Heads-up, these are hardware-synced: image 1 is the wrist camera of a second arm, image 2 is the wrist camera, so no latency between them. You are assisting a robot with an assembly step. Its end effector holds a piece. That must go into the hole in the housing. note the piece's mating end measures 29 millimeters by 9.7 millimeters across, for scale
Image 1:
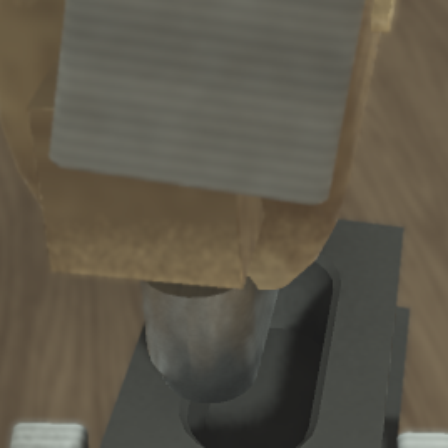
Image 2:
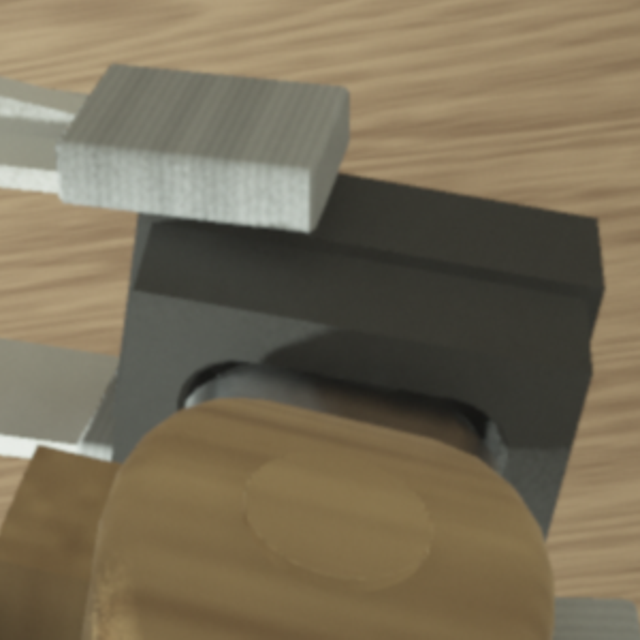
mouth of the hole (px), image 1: (265, 339)
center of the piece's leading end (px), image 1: (229, 309)
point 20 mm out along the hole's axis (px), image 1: (274, 157)
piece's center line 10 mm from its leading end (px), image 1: (223, 222)
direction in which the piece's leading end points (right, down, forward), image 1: [0.06, 0.89, 0.45]
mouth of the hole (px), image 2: (341, 430)
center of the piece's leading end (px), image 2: (345, 421)
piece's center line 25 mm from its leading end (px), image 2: (313, 601)
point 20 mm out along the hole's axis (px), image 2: (326, 583)
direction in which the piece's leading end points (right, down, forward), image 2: [0.16, -0.38, 0.91]
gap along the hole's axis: 2.9 mm
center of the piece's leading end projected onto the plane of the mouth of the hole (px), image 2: (347, 401)
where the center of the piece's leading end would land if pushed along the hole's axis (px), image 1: (228, 334)

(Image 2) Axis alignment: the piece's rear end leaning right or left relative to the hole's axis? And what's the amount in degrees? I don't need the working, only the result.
left, 3°

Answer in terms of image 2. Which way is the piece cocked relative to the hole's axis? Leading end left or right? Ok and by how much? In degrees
right, 3°

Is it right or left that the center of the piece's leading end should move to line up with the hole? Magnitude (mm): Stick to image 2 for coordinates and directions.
left, 0.3 mm

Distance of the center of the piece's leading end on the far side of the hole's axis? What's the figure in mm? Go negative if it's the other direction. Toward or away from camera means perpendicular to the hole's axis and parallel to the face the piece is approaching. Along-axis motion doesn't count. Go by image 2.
-3.5

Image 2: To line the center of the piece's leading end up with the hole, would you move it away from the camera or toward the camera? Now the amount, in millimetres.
away, 3.5 mm

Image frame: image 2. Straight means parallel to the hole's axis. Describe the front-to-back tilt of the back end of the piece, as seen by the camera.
Leaning toward the camera

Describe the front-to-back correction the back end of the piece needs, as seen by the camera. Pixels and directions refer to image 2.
Leaning away from the camera
